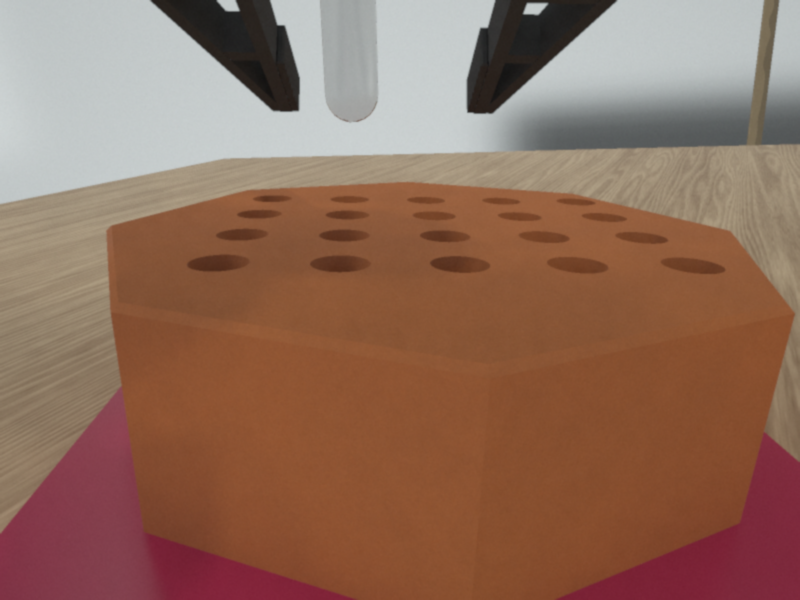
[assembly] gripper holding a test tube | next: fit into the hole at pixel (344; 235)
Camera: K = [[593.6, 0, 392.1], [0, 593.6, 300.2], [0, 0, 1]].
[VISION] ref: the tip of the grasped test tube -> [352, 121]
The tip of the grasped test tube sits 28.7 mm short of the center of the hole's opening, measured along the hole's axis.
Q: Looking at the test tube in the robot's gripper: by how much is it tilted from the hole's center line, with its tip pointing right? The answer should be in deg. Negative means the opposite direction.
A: +2

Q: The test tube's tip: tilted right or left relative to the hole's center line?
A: Right

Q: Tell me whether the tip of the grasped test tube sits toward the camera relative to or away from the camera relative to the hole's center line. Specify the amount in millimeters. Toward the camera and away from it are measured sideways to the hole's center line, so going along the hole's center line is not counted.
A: 10.4 mm toward

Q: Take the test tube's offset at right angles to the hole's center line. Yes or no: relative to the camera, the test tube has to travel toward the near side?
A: No

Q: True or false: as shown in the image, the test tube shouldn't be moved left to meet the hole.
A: False

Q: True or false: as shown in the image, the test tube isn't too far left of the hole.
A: True
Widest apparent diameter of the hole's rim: 51 px
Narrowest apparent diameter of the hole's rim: 12 px
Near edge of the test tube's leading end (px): [352, 122]
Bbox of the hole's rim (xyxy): [319, 229, 369, 241]
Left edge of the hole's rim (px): [319, 235]
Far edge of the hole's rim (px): [344, 229]
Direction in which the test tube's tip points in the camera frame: [0.02, 0.94, 0.33]
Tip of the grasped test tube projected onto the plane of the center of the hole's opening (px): [353, 245]
